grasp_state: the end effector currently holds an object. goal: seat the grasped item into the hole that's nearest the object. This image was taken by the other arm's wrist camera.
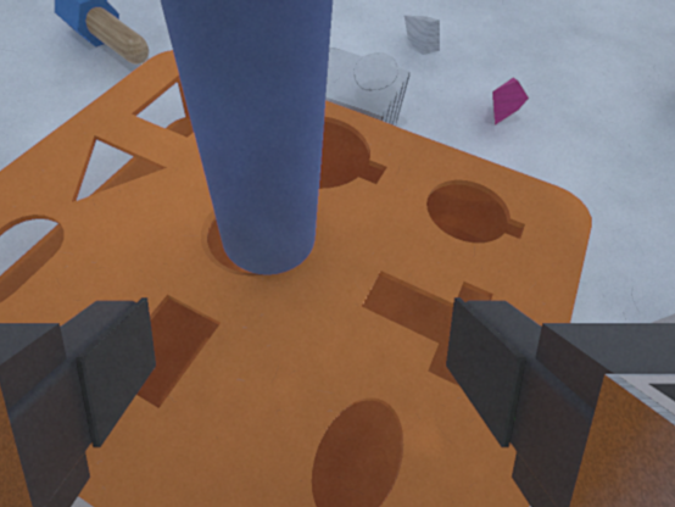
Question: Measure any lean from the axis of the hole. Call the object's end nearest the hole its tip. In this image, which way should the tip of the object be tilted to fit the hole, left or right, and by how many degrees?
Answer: Left, 2 degrees
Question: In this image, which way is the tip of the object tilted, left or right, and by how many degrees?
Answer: Right, 2 degrees
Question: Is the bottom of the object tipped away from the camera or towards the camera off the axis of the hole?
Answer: away
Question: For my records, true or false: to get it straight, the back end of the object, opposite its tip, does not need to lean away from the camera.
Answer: False
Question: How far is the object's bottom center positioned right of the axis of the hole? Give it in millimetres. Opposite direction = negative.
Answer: 5.1
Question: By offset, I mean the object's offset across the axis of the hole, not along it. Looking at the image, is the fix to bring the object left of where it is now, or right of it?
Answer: The fix is to bring it left.
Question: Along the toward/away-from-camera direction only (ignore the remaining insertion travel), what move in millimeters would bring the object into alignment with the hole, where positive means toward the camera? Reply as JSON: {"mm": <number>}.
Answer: {"mm": -4.2}
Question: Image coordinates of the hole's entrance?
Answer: (252, 232)
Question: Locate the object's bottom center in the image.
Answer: (268, 234)
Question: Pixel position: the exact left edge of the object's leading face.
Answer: (221, 238)
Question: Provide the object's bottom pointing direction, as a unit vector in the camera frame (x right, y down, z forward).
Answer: [-0.02, 0.48, 0.88]
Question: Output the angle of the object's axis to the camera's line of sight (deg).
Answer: 37°
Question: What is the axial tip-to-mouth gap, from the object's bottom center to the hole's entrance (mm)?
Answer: 3.7 mm
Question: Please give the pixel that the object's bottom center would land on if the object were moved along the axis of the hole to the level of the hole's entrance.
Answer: (269, 242)
